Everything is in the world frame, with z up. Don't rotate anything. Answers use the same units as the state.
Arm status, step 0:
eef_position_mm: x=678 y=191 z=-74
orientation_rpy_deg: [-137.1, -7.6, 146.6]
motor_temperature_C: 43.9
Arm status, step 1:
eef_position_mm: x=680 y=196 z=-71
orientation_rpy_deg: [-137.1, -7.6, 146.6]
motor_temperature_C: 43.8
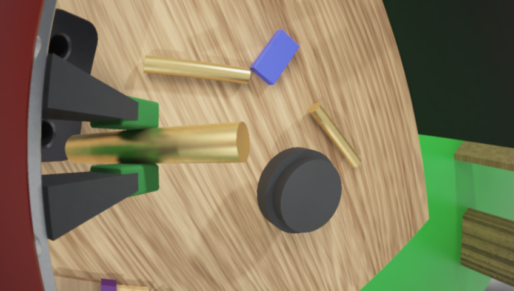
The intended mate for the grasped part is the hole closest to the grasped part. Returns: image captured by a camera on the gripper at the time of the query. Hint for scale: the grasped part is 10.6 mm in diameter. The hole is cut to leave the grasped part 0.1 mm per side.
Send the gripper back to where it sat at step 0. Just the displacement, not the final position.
x=-2 y=-5 z=-3

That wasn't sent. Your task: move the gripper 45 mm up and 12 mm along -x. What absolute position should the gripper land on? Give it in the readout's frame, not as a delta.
x=668 y=196 z=-26
